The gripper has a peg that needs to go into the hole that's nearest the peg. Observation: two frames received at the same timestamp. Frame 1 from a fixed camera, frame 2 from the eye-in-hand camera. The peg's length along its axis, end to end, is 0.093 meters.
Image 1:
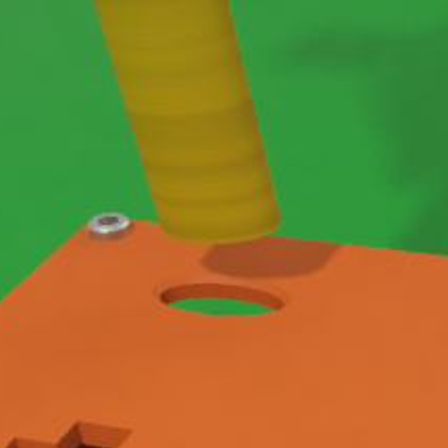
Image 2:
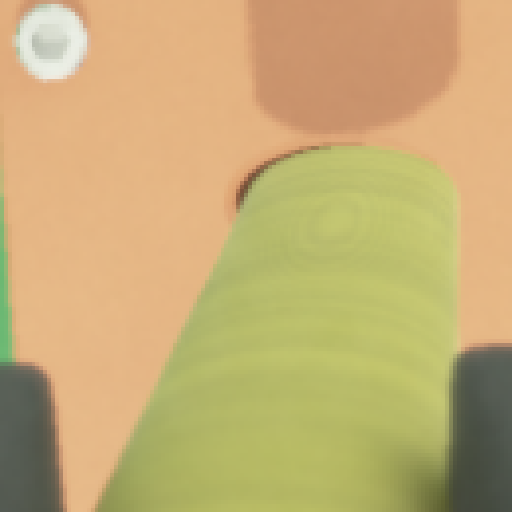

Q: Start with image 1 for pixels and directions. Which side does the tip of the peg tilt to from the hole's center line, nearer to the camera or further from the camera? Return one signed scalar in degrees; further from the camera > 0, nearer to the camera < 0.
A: 5
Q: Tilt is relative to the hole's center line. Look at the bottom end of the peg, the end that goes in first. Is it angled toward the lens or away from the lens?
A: away
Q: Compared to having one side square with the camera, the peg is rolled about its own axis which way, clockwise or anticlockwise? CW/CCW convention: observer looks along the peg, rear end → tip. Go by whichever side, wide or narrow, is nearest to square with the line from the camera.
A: clockwise
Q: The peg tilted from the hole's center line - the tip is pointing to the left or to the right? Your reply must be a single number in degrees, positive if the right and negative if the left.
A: 9
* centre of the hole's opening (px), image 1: [220, 294]
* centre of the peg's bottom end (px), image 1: [221, 225]
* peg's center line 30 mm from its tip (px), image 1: [167, 26]
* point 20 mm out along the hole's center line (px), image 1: [210, 164]
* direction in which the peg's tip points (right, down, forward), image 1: [0.23, 0.75, 0.62]
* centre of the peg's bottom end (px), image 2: [352, 200]
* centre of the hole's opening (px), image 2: [338, 200]
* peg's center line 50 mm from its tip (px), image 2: [311, 367]
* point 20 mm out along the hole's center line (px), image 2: [350, 215]
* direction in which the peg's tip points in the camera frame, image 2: [0.09, -0.40, 0.91]
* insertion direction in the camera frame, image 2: [-0.01, -0.26, 0.97]
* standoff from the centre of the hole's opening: 10.7 mm
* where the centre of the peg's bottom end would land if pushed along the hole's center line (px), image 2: [345, 193]
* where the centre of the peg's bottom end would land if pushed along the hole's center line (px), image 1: [226, 293]
